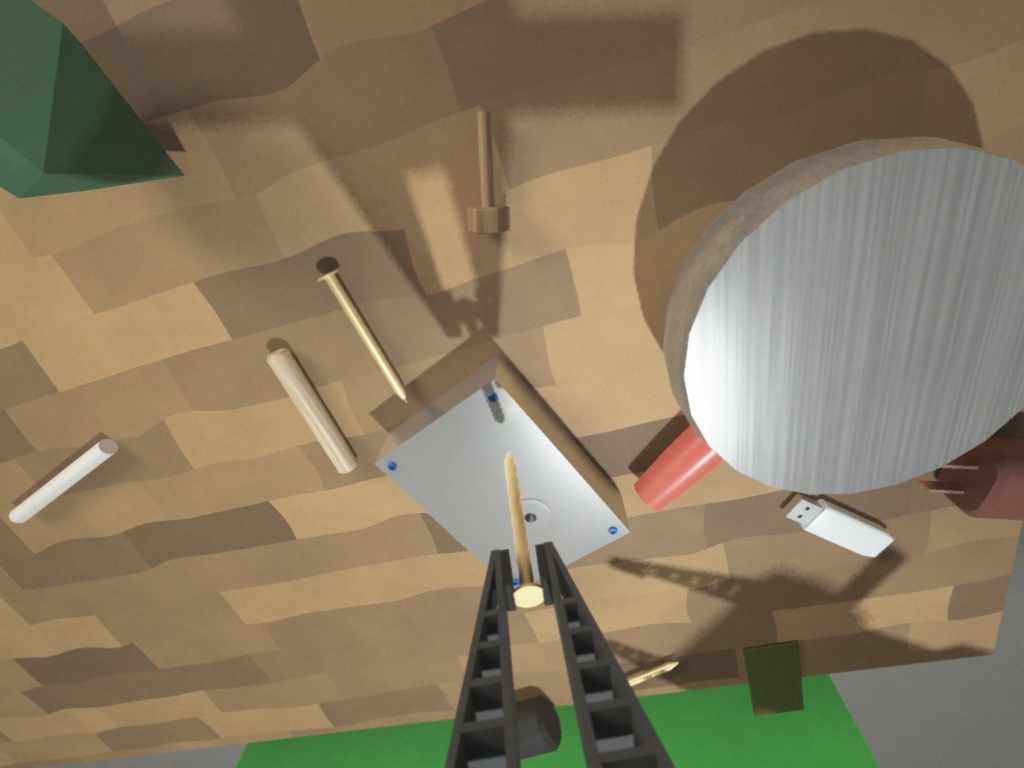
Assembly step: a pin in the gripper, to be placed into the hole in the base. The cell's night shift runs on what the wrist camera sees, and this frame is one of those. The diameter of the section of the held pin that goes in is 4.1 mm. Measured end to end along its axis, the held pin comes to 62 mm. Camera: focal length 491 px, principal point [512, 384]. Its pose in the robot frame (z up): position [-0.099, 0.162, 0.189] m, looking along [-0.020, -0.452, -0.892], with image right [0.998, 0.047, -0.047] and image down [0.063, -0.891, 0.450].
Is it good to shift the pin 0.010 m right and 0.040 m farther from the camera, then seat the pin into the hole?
Not yet. Swing the pin's back end 8° left and 4° closer to the camera, pivoting on its leading end. Then make that move, and guide it straight in.
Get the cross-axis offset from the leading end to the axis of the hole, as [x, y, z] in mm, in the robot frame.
[10.9, -40.2, 0.0]
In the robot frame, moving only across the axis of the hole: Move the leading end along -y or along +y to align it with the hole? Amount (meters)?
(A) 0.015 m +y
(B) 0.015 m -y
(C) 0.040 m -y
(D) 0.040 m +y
C
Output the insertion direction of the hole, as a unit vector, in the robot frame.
[0.00, 0.00, -1.00]
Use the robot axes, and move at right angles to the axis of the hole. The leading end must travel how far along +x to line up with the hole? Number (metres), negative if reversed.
+0.011
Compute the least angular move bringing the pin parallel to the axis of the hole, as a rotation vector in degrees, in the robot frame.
[-4, -9, 0]
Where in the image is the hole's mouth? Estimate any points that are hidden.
[530, 517]
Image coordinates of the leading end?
[508, 452]
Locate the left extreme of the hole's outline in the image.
[524, 517]
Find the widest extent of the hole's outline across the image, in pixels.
12
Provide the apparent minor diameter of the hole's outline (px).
9
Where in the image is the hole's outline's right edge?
[536, 518]
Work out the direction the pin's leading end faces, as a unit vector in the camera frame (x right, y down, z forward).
[-0.10, -0.52, 0.85]
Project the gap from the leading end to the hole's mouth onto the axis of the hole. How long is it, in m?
0.010 m
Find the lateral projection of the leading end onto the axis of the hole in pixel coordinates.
[530, 534]
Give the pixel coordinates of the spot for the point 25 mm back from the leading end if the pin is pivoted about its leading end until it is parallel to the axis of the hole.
[504, 495]
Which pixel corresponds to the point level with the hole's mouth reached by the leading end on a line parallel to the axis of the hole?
[509, 437]
